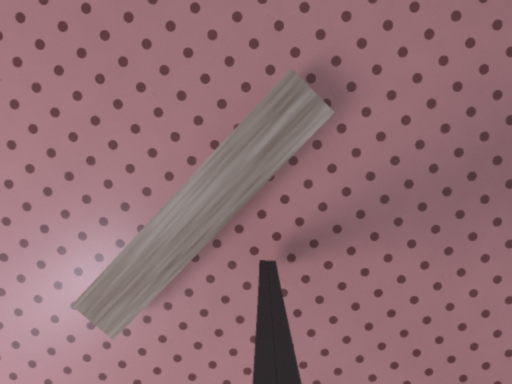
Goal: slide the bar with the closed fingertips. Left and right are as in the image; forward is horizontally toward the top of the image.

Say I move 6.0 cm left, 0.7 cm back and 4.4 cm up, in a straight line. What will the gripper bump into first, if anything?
Nothing

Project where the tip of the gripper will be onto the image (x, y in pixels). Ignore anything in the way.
(156, 321)

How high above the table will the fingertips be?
6.0 cm

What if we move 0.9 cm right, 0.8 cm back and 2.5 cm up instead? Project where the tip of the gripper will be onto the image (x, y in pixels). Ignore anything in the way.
(283, 300)
